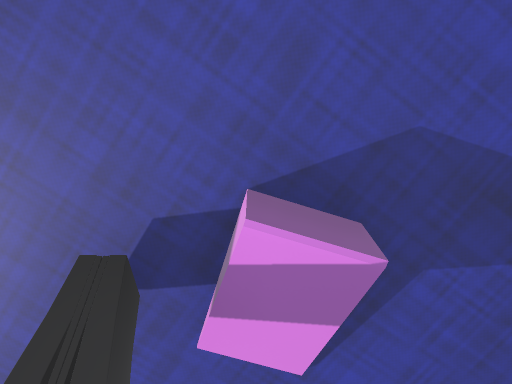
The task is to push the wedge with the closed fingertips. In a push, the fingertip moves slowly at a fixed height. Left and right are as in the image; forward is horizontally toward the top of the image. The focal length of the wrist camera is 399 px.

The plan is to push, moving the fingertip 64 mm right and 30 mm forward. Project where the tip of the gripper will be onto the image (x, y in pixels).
(326, 181)

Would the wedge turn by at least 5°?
Yes.
